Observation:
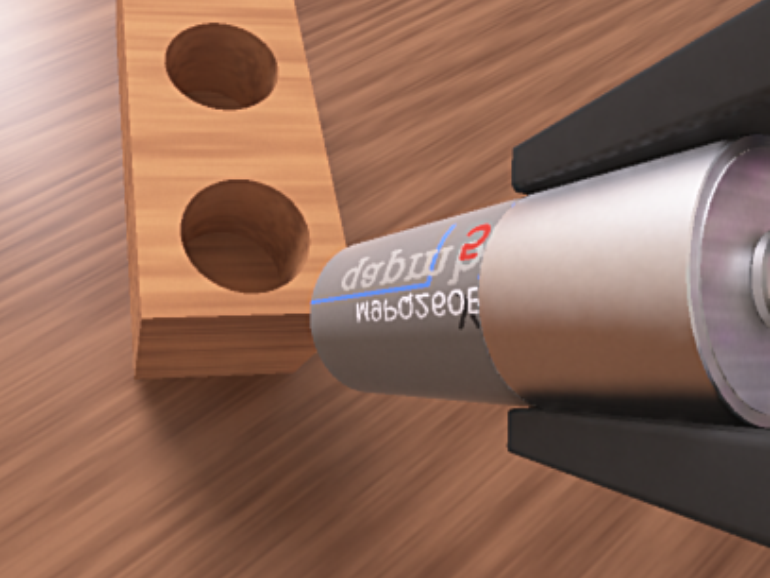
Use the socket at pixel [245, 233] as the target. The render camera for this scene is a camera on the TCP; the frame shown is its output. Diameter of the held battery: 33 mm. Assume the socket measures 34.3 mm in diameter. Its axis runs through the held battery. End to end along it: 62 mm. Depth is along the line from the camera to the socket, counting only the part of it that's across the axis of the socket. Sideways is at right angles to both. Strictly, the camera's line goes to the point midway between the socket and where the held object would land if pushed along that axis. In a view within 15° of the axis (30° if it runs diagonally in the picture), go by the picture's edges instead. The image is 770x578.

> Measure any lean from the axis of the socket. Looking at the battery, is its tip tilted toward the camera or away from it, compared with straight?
away

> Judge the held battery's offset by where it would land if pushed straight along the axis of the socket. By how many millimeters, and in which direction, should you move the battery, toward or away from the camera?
9 mm away from the camera

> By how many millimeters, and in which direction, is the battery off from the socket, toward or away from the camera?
9 mm toward the camera

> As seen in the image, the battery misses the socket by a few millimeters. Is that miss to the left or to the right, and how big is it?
To the right, 36 mm

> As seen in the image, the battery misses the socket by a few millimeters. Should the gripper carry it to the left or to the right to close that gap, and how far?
To the left, 36 mm

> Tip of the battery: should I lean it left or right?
Right.

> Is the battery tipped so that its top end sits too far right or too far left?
right
